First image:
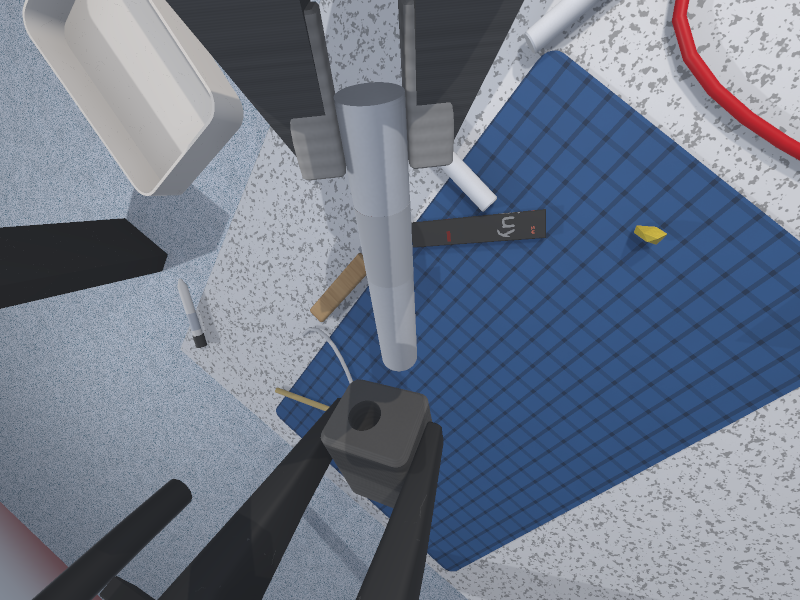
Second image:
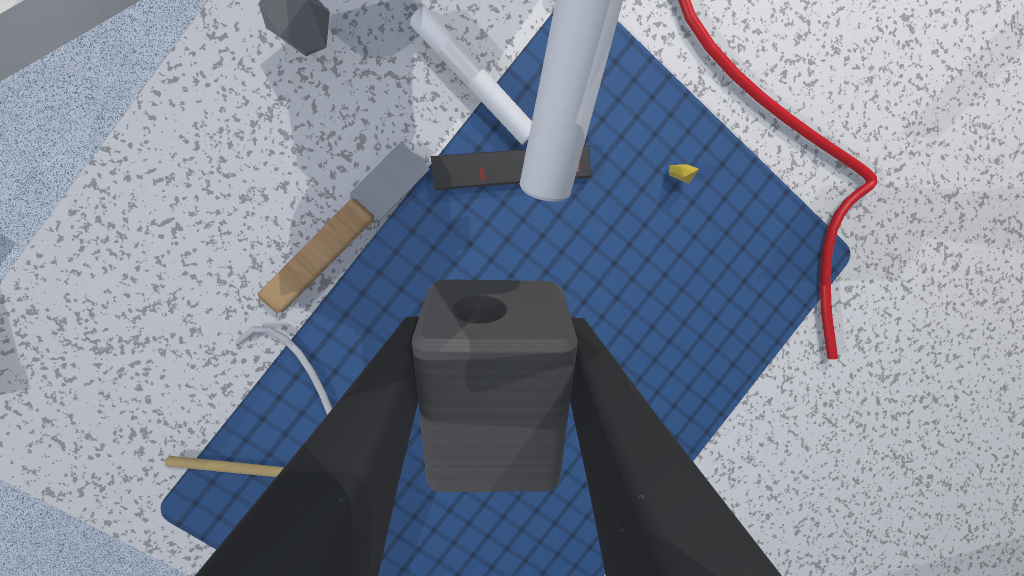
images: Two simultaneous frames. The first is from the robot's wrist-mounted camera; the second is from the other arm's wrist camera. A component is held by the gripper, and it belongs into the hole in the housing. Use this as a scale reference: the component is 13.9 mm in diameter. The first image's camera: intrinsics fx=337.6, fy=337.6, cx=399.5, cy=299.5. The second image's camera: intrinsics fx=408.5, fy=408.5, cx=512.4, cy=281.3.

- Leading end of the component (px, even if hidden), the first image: (399, 357)
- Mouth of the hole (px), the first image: (364, 415)
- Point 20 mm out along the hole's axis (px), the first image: (353, 388)
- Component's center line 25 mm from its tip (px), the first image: (395, 317)
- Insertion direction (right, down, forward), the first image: [0.16, 0.76, 0.63]
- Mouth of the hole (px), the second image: (480, 308)
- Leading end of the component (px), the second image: (544, 191)
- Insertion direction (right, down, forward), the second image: [-0.03, 0.88, 0.47]
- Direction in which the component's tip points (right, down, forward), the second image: [-0.18, 0.82, 0.54]
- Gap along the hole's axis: 29 mm
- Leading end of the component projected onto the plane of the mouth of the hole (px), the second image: (538, 285)
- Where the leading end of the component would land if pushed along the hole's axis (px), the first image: (410, 398)

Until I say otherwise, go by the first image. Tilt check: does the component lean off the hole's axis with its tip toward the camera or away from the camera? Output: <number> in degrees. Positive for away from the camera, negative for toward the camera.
10

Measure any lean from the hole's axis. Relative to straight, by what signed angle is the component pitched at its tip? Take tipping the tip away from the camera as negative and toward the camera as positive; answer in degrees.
-10°

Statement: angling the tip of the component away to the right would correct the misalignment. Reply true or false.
true

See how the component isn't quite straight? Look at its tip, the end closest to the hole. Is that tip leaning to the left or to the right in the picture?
Left

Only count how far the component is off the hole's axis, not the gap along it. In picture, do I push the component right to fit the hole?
No

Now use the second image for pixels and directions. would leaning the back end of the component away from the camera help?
yes
